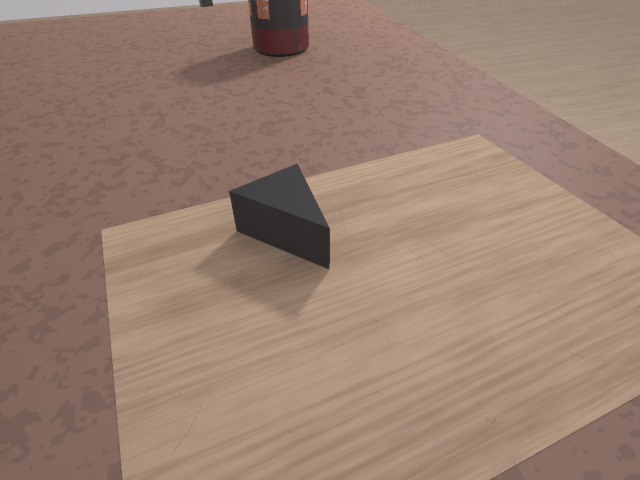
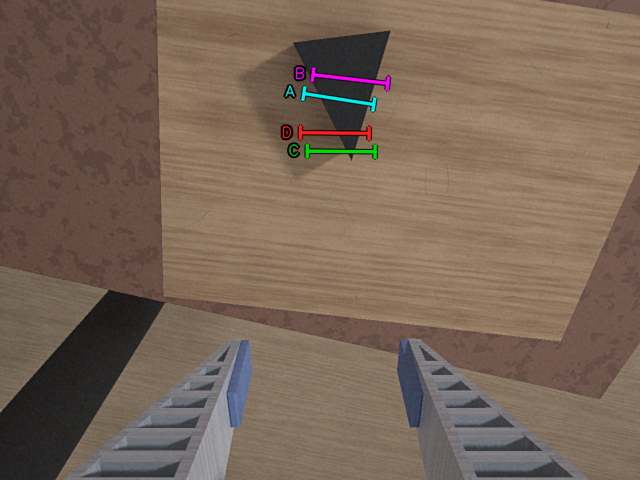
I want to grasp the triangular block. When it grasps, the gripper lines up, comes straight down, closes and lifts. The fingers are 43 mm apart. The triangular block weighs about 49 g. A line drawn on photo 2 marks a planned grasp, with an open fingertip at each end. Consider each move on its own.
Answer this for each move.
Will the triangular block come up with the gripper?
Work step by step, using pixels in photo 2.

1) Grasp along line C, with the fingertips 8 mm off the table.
Open fingertips: (307, 151) and (375, 151)
Way in: clear.
The fingers overlap it by 24 mm from their tips.
Width at the pads: 3 mm
Once gripped, the pads press on it about 20° from head-on.
Weight: about 49 g
Center of mass: (343, 79), 41 mm horizontally from the middle of where it's gripped
The pads can hold that.
Answer: Yes.

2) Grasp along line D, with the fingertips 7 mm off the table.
Open fingertips: (300, 132) and (369, 133)
Way in: clear.
The fingers overlap it by 25 mm from their tips.
Width at the pads: 11 mm
Once gripped, the pads press on it about 20° from head-on.
Weight: about 49 g
Center of mass: (343, 79), 32 mm horizontally from the middle of where it's gripped
The pads can hold that.
Answer: Yes.
